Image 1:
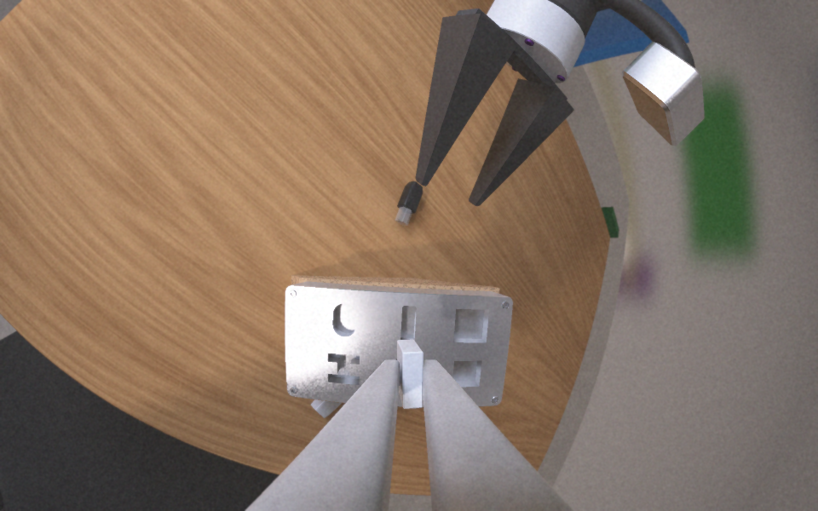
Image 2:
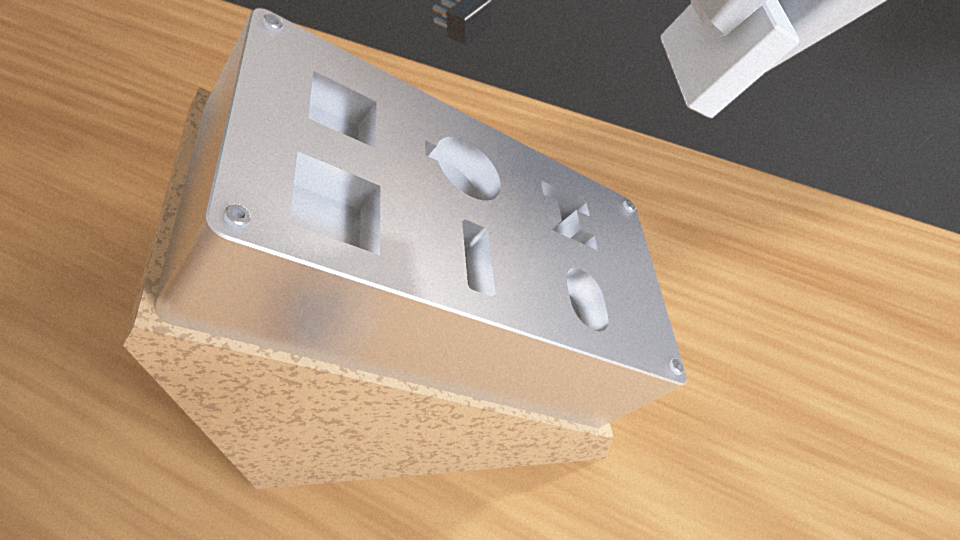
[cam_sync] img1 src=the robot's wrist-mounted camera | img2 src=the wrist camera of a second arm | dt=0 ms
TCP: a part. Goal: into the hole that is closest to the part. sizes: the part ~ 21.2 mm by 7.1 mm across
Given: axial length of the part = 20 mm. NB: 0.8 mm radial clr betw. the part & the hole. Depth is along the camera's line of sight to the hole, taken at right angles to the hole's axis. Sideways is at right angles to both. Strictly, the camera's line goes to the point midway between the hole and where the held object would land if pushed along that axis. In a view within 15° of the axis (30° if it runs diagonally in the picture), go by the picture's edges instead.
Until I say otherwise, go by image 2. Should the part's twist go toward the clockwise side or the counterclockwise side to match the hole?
clockwise
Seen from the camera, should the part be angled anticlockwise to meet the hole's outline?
No
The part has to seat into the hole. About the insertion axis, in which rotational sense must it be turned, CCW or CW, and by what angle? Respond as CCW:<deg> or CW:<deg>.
CW:3
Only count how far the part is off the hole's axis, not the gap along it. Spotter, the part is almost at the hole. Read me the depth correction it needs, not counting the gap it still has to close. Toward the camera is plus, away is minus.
+5 mm
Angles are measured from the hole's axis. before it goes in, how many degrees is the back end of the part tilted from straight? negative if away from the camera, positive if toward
+5°
